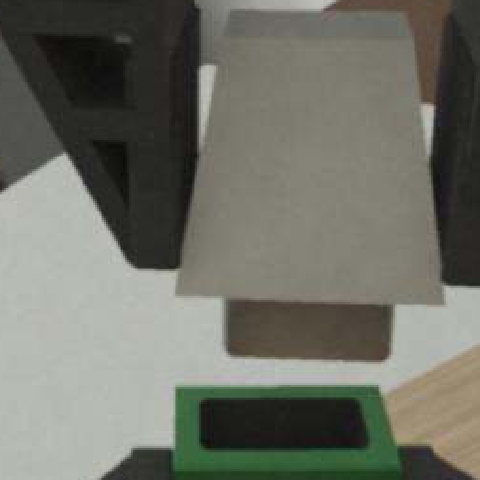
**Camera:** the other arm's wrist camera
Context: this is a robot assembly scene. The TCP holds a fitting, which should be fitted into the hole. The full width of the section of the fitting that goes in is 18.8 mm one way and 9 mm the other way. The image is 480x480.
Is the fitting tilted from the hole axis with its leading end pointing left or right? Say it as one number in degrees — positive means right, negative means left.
1
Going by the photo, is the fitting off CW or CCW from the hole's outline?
It's off 6° CW.
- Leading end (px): (306, 339)
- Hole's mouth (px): (282, 423)
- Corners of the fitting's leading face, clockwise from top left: (231, 317), (382, 323), (387, 363), (226, 356)
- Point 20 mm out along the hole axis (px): (288, 276)
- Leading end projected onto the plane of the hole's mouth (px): (302, 423)
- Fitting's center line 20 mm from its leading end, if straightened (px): (314, 180)
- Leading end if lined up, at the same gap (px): (286, 339)
